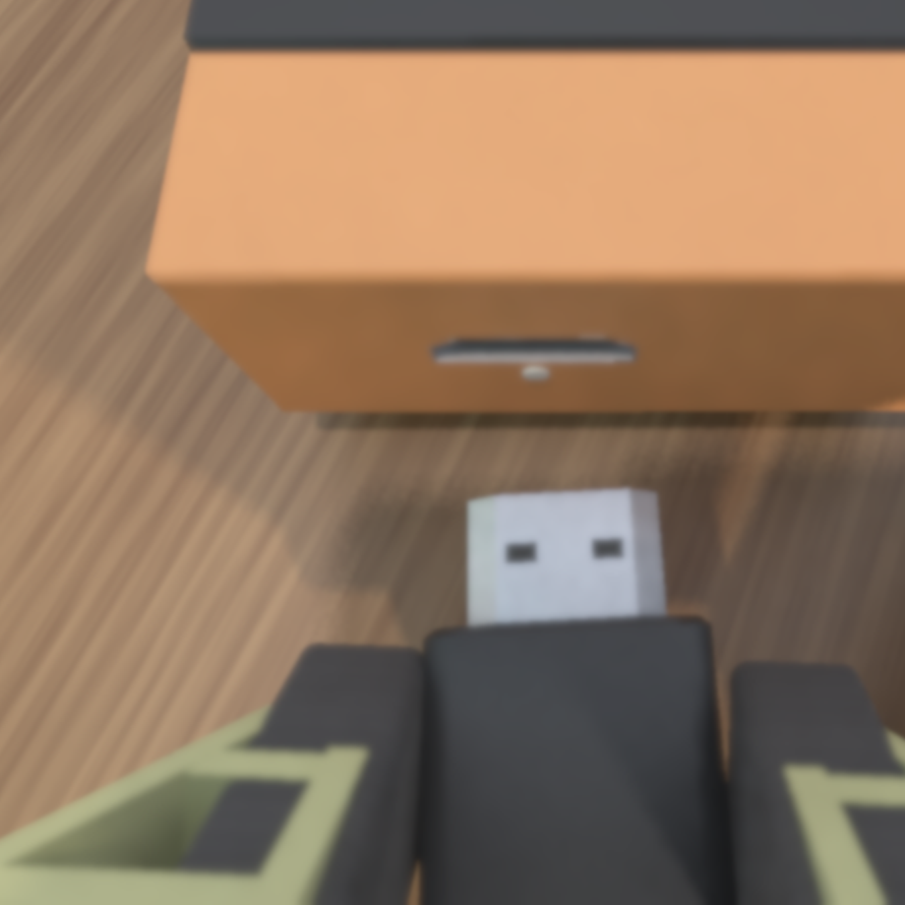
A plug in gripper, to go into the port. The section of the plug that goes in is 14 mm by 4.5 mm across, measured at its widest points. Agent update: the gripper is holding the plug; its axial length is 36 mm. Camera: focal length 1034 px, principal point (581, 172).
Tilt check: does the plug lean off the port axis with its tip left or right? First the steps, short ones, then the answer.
Tip at (562, 494)
20 mm back along its center line: (574, 805)
If it were straight, that would be at (561, 806)
The difference has a component of 13.8 px right
At about 15.09 px/mm, that's 13.8 / 15.09 = 0.9 mm
Its back end leans asin(0.9 / 20) = 3° that way, so its tip points left
Final answer: Left
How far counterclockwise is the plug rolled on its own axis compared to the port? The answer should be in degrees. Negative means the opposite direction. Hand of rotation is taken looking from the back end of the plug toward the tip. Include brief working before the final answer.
Across its tip, its midline runs from (469, 499) to (655, 490)
Matched to the port, that would run from (469, 499) to (655, 490)
So it's rolled about 0°
Final answer: 0
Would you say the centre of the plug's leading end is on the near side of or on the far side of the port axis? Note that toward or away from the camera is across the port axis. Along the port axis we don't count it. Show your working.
Tip at (562, 494), port at (533, 349)
Gap along the axis ≈ 8.7 mm
Pushed straight in, it lands at (563, 380)
Its miss has a component of 30.8 px to the far side
Scale that way ≈ 3.89 px/mm
Offset = 30.8 / 3.89 = 7.9 mm
Final answer: Far side
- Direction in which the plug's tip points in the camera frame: [-0.05, -0.89, 0.46]
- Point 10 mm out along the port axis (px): (530, 492)
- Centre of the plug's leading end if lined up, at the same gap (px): (531, 473)
